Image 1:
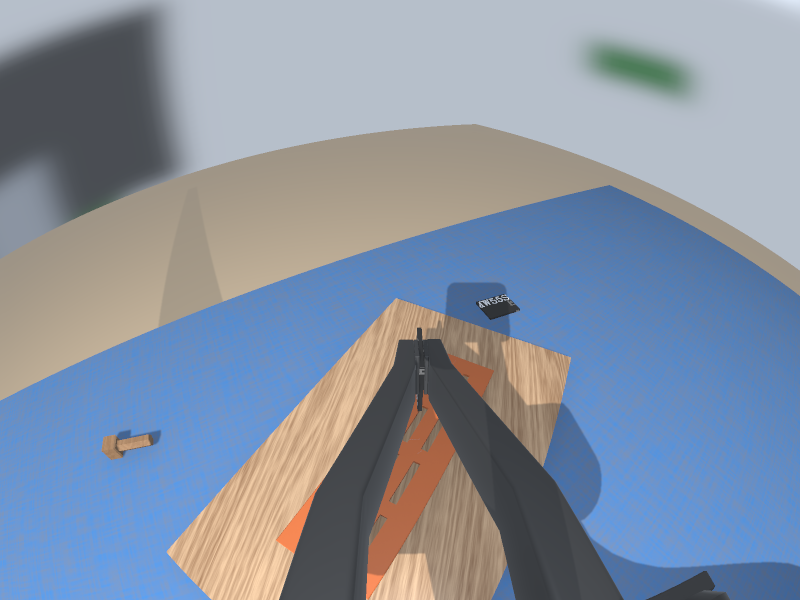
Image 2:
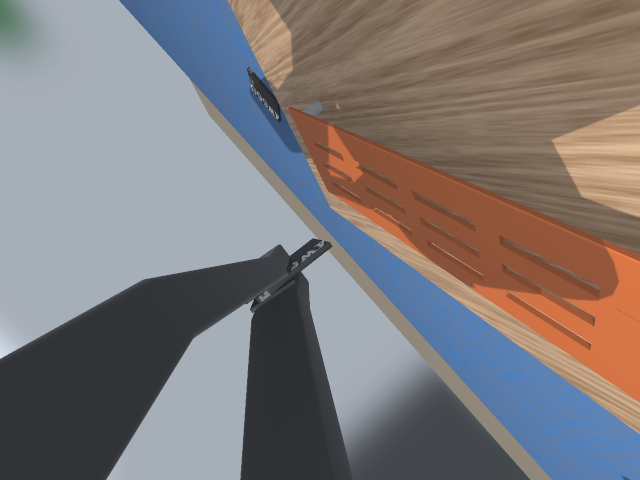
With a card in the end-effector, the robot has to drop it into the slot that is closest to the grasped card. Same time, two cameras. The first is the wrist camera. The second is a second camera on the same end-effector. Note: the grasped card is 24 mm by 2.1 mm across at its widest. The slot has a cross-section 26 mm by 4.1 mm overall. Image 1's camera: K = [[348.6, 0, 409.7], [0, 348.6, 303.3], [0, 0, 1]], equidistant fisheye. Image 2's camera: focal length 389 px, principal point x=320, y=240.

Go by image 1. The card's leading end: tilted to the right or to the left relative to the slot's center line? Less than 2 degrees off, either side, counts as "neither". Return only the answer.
neither
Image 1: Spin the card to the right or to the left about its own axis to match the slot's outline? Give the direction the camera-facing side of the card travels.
Left
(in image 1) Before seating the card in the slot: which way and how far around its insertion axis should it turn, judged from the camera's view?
clockwise 30°
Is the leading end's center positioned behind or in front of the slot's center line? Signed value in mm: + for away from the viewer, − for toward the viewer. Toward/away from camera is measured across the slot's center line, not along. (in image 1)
0.2
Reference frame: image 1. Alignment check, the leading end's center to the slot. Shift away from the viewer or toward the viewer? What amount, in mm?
Toward, 0.2 mm
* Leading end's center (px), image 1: x=418, y=391
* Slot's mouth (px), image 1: x=415, y=423
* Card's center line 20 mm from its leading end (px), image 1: x=419, y=364
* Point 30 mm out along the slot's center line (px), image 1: x=416, y=391
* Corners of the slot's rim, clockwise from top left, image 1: x=422, y=405, x=428, y=408, x=407, y=442, x=400, y=439
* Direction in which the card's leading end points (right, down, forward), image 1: [-0.01, 0.78, 0.62]
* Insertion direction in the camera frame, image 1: [-0.01, 0.78, 0.62]
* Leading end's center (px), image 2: x=322, y=241
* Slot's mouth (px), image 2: x=382, y=198
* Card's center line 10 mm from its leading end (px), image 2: x=301, y=257
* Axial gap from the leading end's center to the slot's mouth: 29.9 mm
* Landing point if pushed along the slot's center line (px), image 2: x=381, y=195
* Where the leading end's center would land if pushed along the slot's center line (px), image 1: x=416, y=423
